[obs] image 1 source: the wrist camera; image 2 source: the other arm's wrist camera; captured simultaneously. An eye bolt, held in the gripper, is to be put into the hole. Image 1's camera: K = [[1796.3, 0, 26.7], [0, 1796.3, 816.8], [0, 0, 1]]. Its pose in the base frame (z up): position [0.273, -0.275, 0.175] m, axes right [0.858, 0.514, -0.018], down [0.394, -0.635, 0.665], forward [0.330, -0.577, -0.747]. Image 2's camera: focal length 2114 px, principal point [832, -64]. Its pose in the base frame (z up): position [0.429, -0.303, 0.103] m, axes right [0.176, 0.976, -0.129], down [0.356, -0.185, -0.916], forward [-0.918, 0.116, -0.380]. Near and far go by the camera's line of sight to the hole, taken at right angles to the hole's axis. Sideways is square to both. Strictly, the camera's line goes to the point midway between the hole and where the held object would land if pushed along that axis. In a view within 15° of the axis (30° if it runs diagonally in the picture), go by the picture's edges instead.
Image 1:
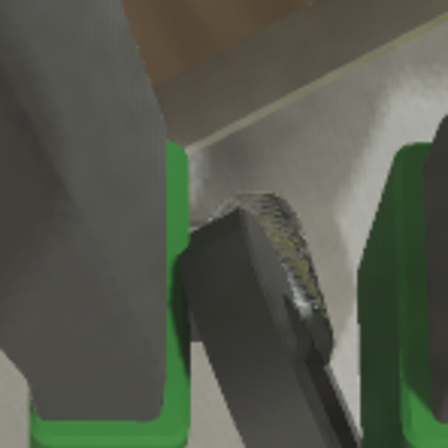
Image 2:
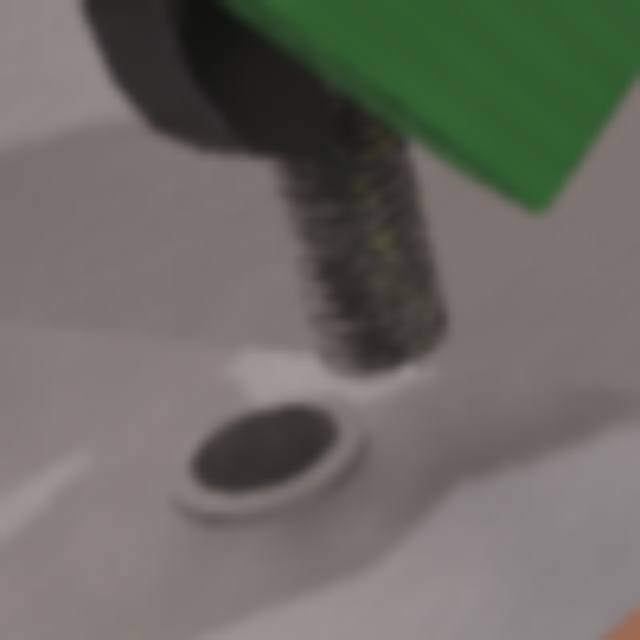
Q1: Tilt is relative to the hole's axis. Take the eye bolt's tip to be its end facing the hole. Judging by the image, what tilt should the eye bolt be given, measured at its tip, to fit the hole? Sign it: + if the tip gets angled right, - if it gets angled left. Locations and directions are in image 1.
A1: 2°
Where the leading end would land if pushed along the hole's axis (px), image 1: [247, 210]
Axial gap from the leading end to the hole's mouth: 4.9 mm
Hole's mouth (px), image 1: [198, 293]

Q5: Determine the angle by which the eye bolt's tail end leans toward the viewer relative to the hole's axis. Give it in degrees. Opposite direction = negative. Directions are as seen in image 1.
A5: 0
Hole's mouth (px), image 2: [265, 447]
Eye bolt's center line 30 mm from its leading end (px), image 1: [299, 421]
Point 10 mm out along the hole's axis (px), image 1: [204, 349]

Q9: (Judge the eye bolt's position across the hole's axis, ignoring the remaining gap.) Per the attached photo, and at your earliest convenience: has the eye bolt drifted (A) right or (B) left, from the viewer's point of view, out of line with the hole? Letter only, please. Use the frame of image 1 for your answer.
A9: A

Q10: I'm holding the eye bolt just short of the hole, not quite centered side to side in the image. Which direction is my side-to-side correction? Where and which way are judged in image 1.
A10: Leftward.
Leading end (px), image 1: [251, 234]
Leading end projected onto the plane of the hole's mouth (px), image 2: [402, 411]

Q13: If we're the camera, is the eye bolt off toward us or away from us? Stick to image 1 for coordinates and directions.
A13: toward us
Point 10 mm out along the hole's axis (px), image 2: [225, 305]
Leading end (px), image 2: [385, 344]
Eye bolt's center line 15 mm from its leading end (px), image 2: [334, 123]
